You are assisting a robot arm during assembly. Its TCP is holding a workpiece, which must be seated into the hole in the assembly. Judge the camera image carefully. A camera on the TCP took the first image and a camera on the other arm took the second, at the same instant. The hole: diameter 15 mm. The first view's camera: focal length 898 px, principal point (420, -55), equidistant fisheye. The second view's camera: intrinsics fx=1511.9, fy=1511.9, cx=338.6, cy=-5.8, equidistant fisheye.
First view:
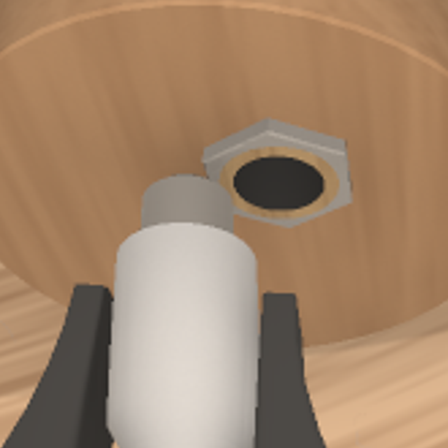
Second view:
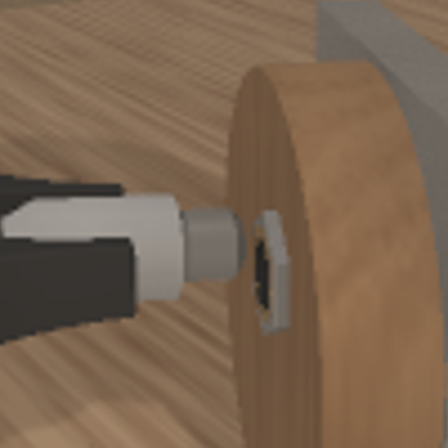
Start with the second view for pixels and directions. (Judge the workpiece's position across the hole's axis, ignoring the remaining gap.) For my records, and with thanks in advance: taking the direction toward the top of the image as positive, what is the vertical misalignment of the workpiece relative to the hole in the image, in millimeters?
+7 mm
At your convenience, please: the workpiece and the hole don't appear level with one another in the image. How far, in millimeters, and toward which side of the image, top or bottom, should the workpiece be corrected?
Toward the bottom, 7 mm
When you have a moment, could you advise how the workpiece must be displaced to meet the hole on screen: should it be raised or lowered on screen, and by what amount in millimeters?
Lowered, 7 mm
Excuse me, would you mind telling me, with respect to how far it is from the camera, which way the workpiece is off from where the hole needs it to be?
Too far from the camera
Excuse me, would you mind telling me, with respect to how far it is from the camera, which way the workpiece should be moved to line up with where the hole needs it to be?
Nearer the camera
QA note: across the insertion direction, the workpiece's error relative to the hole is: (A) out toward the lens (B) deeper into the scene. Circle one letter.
B
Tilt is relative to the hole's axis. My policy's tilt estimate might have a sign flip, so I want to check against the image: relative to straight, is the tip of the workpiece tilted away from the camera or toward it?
The tip is tilted away from the camera.
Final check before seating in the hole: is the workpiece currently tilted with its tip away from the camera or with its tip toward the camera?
It is tilted with its tip 4° away from the camera.
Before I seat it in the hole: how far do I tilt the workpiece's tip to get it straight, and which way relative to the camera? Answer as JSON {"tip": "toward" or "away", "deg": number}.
{"tip": "toward", "deg": 4}
